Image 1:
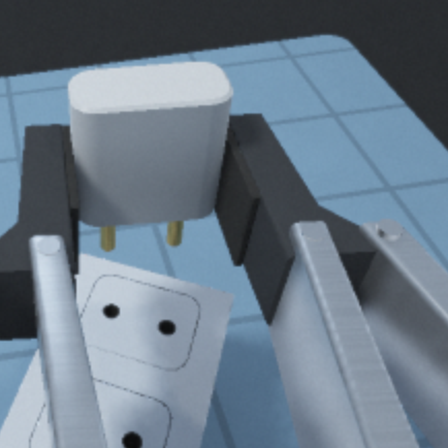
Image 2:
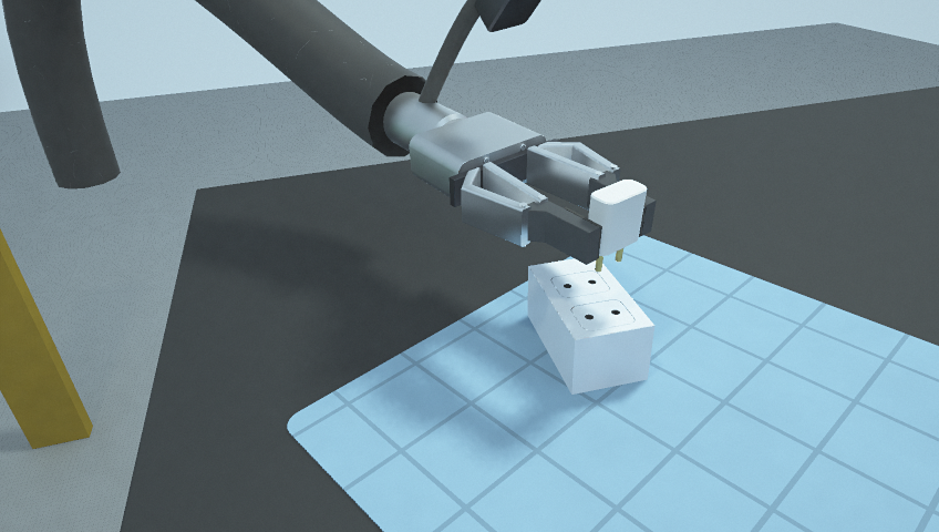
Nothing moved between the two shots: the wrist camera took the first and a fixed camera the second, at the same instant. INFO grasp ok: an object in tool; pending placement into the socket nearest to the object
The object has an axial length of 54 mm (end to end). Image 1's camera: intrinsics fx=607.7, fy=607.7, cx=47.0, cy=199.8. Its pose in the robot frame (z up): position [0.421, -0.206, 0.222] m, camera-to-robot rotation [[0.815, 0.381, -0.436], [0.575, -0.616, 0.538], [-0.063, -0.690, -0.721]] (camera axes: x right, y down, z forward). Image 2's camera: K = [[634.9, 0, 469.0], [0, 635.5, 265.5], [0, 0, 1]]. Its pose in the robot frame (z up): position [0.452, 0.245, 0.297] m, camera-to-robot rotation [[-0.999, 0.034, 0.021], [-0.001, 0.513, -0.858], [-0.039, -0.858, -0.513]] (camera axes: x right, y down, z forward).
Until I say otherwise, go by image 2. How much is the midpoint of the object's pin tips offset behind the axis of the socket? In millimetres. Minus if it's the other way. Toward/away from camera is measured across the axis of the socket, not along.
0
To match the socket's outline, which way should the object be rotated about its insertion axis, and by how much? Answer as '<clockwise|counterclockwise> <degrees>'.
clockwise 24.2
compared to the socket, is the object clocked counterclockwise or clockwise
counterclockwise
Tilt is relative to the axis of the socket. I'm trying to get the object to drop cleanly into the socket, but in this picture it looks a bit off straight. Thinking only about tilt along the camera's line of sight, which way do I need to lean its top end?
Away from the camera
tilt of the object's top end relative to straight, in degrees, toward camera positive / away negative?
+2.2°
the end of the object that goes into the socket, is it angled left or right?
left
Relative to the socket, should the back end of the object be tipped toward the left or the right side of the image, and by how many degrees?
Toward the left side, 3.0 degrees
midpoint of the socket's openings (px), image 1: x=138, y=319
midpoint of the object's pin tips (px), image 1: x=140, y=244
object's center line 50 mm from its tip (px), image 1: x=148, y=97
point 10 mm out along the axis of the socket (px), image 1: x=140, y=302
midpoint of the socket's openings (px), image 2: x=602, y=314
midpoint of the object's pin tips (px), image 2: x=608, y=265
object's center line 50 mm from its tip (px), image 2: x=618, y=195
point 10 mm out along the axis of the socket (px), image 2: x=603, y=302
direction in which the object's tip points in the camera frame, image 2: [0.00, 0.83, 0.55]
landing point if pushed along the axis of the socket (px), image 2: x=604, y=314
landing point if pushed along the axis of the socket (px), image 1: x=135, y=317
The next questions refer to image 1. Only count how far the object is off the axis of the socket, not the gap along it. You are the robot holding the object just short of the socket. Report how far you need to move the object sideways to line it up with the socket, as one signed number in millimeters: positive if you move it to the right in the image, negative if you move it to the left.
+1 mm
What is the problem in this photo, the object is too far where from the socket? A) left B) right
A
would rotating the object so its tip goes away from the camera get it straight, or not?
yes
